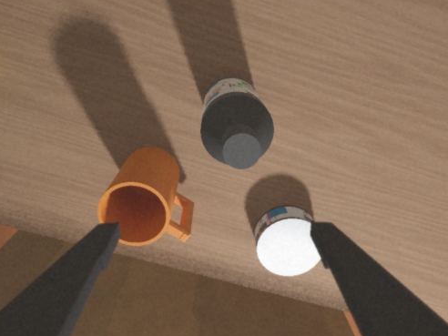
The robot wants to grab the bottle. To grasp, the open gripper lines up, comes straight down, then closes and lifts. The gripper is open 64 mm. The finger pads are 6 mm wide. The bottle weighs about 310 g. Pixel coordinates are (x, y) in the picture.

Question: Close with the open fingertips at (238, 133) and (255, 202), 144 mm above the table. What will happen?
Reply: A finger hits the bottle on the way in.
